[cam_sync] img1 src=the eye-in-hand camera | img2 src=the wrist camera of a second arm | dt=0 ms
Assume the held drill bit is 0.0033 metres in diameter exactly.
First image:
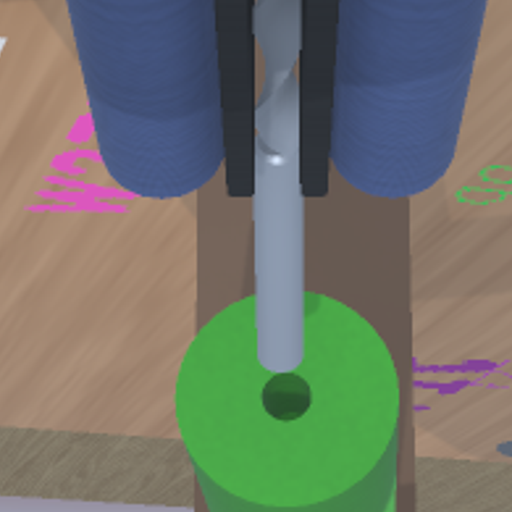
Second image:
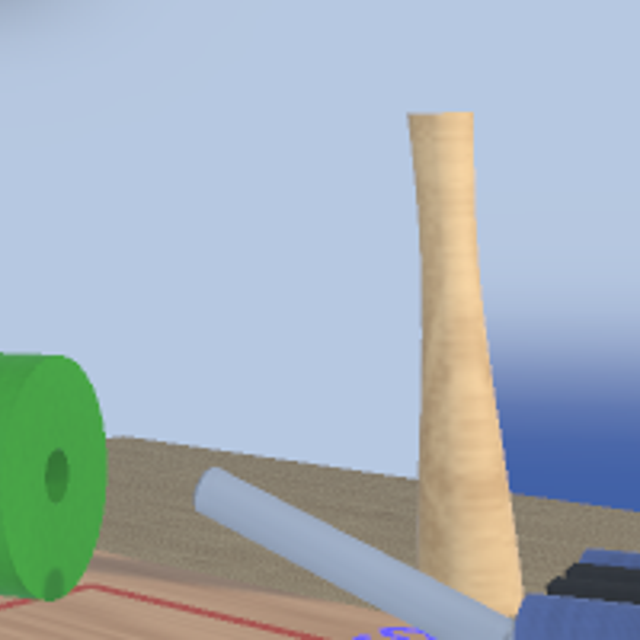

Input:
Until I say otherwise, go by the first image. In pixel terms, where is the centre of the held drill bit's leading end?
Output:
[280, 356]
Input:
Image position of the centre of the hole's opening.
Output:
[286, 396]
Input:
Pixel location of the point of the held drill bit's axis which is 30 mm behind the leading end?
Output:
[277, 61]
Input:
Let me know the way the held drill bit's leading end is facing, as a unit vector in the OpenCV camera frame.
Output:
[0.03, 0.63, 0.77]
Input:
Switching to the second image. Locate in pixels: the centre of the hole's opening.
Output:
[57, 476]
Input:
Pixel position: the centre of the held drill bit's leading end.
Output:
[202, 486]
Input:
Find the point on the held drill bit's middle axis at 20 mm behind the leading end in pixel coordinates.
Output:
[469, 626]
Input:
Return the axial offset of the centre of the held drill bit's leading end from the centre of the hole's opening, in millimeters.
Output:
11.6 mm
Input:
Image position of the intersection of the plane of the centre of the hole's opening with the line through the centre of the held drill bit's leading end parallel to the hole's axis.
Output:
[56, 475]
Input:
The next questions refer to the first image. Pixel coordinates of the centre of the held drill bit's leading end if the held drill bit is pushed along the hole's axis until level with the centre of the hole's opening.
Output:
[286, 397]
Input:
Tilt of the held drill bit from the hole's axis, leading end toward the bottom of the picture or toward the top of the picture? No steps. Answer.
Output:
Down
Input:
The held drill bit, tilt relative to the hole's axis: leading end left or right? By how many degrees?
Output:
Left, 2°
